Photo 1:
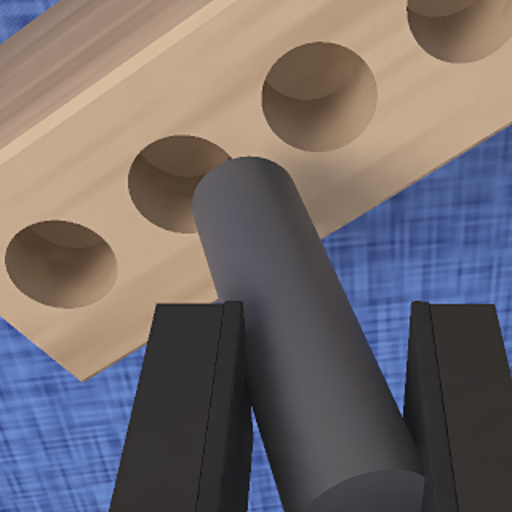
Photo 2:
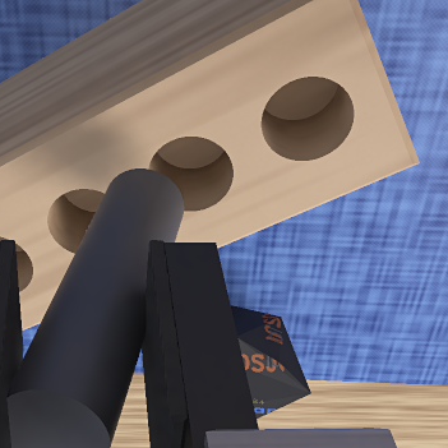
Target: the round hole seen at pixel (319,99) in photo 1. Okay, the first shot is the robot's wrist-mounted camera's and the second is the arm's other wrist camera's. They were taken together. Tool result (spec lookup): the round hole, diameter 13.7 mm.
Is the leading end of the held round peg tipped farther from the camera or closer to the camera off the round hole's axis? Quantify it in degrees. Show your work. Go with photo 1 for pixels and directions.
If it were straight, the held round peg would be seen about 32° from end-on
It's seen about 34° from end-on
Its back end leans 34 - 32 = 2° farther from the camera, so its leading end points closer to the camera
Answer: Closer, 2°

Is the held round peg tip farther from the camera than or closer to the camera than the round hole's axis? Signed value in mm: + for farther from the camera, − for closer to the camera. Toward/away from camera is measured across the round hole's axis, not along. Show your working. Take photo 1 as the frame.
Photo 1: leading end at [245, 204], round hole at [319, 99]
Photo 2: leading end at [144, 204], round hole at [87, 223]
Let g be the gap along the axis, d the offset away from photo 1's camera, and s the offset to the right in photo 1
s ≈ -10.6 mm
In photo 1 it looks 9.3 mm out along the axis: 0.44 g + 0.89 d + 0.09 s = 9.3
In photo 2 it looks -4.6 mm out along the axis: 0.56 g - 0.8 d + 0.22 s = -4.6
Solving: g = 7.3 mm, d = 7.9 mm
Answer: 7.9

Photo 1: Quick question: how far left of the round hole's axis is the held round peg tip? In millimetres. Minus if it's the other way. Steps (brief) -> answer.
Leading end at [245, 204], round hole at [319, 99]
Gap along the axis ≈ 7.3 mm
Pushed straight in, it lands at [242, 172]
Its miss has a component of 88.4 px left
Scale that way ≈ 8.35 px/mm
Offset = 88.4 / 8.35 = 10.6 mm
Answer: 10.6

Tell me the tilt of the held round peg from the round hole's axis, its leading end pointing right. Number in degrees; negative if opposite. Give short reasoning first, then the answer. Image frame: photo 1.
Leading end at [245, 204]
30 mm back along its center line: [310, 374]
If it were straight, that would be at [261, 374]
The difference has a component of 48.1 px right
At about 10.66 px/mm, that's 48.1 / 10.66 = 4.5 mm
Its back end leans asin(4.5 / 30) = 9° that way, so its leading end points left
Answer: -9
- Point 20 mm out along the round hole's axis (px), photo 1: [341, 187]
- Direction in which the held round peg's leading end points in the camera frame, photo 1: [-0.31, -0.67, 0.67]
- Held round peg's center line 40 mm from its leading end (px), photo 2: [73, 381]
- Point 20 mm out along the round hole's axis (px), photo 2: [73, 298]
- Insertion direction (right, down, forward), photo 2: [0.07, -0.64, 0.76]
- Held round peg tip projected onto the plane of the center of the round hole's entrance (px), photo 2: [146, 180]
